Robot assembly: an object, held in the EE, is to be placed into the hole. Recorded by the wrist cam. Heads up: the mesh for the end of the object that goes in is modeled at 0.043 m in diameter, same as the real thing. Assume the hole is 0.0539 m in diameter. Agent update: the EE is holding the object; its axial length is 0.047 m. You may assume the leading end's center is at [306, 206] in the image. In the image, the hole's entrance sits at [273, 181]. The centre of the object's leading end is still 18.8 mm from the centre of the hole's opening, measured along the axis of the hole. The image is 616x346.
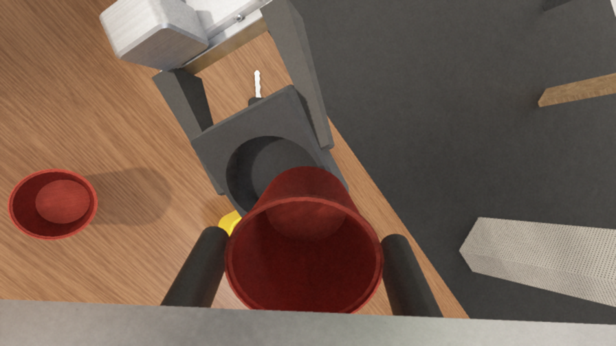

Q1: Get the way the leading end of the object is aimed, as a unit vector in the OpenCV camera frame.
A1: [0.02, -0.39, 0.92]
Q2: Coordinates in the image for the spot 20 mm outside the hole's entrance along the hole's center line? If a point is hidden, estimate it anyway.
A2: [264, 200]
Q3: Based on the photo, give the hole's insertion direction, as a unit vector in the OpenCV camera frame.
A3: [0.11, -0.43, 0.89]
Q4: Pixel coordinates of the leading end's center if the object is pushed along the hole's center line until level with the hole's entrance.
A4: [310, 188]
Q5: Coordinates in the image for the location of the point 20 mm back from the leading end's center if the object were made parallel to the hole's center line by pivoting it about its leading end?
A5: [300, 229]
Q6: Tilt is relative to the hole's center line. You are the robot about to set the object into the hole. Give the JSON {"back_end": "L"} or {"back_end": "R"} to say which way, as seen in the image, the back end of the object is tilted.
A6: {"back_end": "R"}
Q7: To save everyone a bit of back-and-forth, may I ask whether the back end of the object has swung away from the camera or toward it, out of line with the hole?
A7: Toward
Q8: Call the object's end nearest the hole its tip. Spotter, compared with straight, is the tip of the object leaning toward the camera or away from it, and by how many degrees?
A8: Away from the camera, 5°
